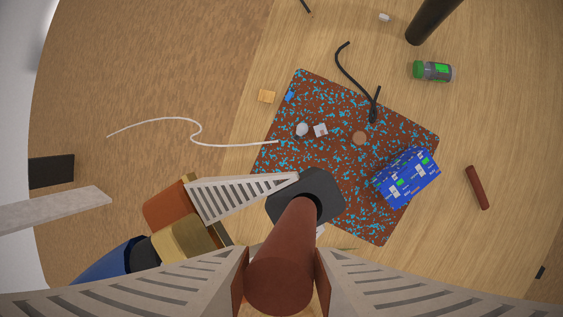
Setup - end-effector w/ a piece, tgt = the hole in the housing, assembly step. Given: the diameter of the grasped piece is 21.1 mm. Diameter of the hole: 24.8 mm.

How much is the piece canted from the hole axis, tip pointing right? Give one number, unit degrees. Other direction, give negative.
8
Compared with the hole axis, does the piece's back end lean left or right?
left
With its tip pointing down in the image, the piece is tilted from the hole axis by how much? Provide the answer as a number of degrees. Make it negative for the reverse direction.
0
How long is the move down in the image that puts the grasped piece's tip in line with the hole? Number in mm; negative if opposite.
-1
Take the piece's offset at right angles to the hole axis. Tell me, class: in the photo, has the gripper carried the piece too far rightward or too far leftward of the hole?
It has carried it too far leftward.
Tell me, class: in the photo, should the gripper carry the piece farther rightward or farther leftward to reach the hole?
It should carry it farther rightward.
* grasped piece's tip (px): [301, 211]
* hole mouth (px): [305, 209]
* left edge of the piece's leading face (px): [286, 211]
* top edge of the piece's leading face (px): [301, 196]
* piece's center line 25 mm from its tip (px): [298, 220]
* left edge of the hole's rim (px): [287, 209]
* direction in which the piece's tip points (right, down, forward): [0.15, 0.00, 0.99]
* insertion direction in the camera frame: [0.01, -0.01, 1.00]
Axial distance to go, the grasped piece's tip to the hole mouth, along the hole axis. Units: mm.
Hard to tell when looking along the axis: roughly 0 to 13 mm. A side view would help.
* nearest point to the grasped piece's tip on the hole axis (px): [305, 210]
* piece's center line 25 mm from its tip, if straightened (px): [304, 221]
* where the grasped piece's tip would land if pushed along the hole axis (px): [301, 210]
